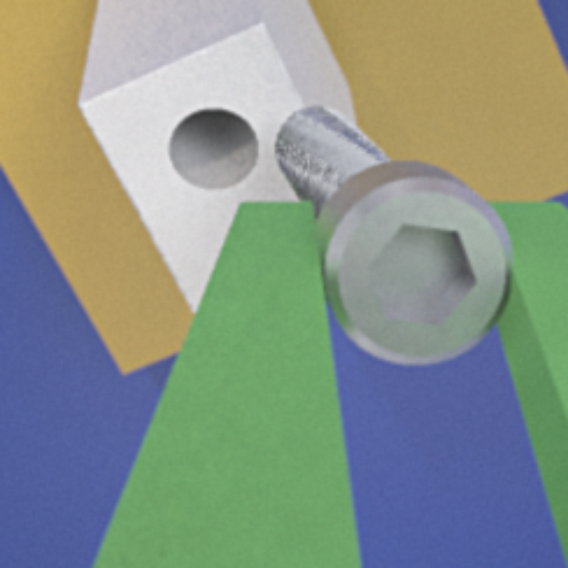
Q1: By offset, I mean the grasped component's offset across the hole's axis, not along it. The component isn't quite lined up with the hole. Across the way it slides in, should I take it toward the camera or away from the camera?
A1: away
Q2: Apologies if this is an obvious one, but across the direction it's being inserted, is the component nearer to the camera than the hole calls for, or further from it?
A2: nearer
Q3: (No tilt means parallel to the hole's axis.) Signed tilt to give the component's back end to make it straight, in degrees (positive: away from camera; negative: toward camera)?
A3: +14°
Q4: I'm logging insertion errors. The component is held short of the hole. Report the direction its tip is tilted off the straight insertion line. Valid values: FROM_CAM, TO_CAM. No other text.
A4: FROM_CAM
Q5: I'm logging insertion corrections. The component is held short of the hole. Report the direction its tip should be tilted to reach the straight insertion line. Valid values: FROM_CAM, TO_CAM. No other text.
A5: TO_CAM
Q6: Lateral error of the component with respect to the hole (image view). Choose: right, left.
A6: Right
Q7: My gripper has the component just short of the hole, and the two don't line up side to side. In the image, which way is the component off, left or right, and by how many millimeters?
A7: Right, 10 mm
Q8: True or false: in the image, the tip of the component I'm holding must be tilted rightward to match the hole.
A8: True
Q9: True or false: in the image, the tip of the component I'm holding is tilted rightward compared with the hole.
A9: False
